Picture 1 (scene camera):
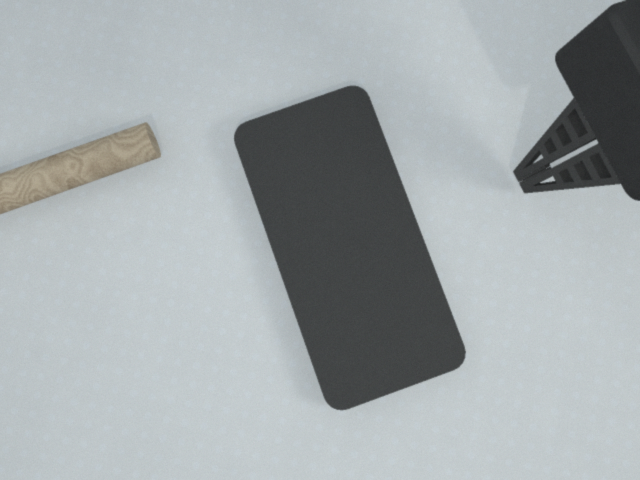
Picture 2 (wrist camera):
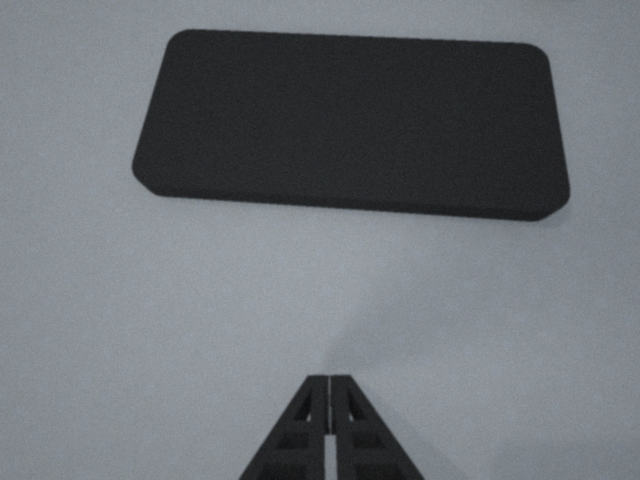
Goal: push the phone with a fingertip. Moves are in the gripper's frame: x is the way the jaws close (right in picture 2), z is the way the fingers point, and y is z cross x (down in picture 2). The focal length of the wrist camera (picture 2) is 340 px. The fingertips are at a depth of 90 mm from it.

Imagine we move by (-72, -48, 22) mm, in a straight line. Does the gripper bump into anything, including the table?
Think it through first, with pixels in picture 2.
Path of the gripper's tip: (329, 382) to (82, 196)
Height above the table: 4 mm to 12 mm
Nothing is in the way.
Answer: No.
